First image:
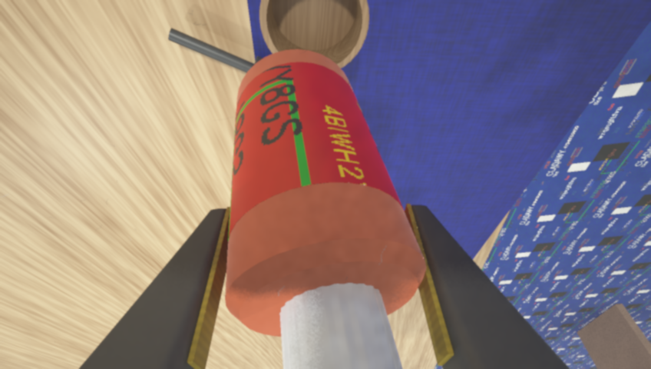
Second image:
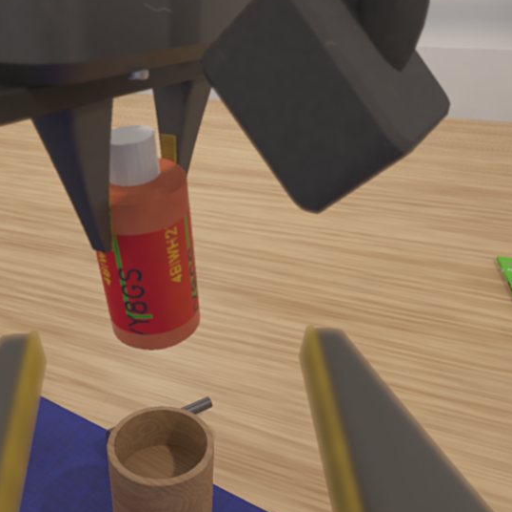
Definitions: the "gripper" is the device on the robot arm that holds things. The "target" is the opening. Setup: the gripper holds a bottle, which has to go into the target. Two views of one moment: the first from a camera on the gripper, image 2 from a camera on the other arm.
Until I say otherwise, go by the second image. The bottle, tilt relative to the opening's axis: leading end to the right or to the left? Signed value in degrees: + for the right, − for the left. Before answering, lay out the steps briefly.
Leading end at [157, 324]
50 mm back along its center line: [136, 195]
If it were straight, that would be at [153, 188]
The difference has a component of 16.4 px to the left
At about 3.29 px/mm, that's 16.4 / 3.29 = 5.0 mm
Its tail end leans asin(5.0 / 50) = 6° that way, so its leading end points to the right
Answer: 6
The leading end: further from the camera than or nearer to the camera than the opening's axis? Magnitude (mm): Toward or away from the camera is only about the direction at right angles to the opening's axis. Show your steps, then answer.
The second image: leading end at [157, 324], opening at [160, 441]
The first image: leading end at [295, 102], opening at [314, 23]
Let g be the gap along the axis, d the offset away from the second image's camera, and s the offset to the right in the second image
s ≈ -0.1 mm
In the second image it looks 40.0 mm out along the axis: 0.71 g + 0.71 d = 40.0
In the first image it looks -5.5 mm across the axis (right is positive): -0.81 d - 0.58 s = -5.5
Solving: g = 49.5 mm, d = 6.9 mm
Answer: 6.9 mm further
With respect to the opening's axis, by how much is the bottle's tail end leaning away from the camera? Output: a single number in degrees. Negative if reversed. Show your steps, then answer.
If it were straight, the bottle would be seen about 57° from end-on
It's seen about 52° from end-on
Its tail end leans 57 - 52 = 5° nearer to the camera, so its leading end points further from the camera
Answer: -5
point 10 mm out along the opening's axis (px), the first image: [314, 33]
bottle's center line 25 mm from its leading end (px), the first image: [306, 164]
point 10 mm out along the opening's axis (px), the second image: [160, 422]
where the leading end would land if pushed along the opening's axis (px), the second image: [160, 429]
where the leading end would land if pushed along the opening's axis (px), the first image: [300, 35]
